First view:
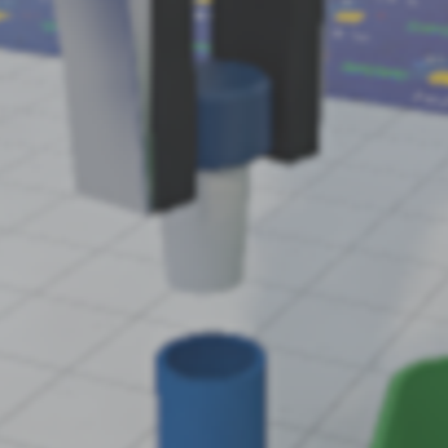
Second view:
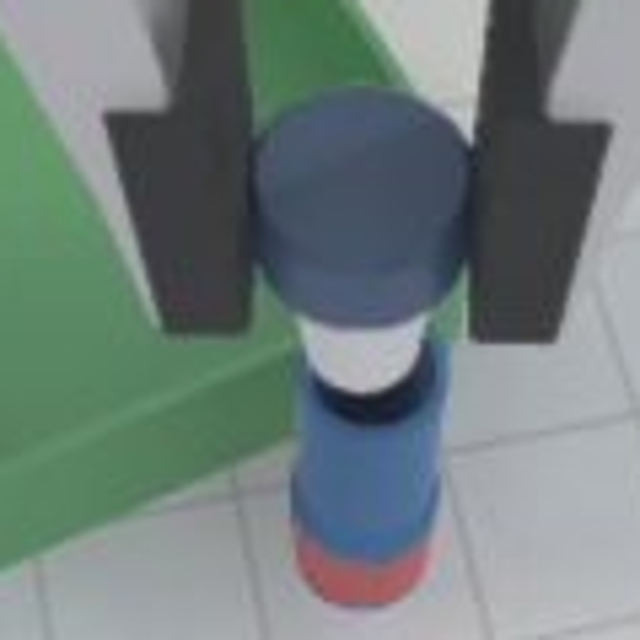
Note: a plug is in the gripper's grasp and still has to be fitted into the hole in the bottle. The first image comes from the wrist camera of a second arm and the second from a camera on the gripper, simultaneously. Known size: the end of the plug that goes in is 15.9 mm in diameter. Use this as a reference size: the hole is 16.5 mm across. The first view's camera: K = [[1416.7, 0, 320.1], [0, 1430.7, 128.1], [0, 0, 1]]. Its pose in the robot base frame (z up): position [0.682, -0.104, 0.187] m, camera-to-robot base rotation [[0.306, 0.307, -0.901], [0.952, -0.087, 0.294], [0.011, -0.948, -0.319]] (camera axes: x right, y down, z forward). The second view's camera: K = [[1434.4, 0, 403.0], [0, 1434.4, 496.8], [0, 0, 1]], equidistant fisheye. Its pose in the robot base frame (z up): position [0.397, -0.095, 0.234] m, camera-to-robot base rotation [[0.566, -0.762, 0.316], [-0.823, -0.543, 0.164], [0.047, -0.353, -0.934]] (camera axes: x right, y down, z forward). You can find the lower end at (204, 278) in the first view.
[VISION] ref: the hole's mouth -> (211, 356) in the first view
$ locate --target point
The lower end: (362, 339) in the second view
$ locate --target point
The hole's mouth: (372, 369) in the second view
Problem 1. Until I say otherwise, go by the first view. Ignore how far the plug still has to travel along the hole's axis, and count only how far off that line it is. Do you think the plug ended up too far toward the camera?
No
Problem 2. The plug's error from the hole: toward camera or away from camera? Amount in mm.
Away from camera, 3 mm.
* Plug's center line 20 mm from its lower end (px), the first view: (203, 168)
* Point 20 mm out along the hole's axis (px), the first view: (209, 250)
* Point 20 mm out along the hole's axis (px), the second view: (377, 293)
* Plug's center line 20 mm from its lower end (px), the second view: (361, 254)
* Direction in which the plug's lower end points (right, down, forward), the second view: [-0.02, 0.35, 0.94]
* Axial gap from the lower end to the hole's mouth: 14 mm
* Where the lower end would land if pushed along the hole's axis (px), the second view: (360, 388)
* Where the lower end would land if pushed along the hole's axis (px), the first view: (205, 349)
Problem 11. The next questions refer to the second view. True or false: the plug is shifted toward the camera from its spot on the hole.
True
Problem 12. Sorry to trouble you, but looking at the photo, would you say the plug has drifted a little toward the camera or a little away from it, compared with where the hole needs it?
toward
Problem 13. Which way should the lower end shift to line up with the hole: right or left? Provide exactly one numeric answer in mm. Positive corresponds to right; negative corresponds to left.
1
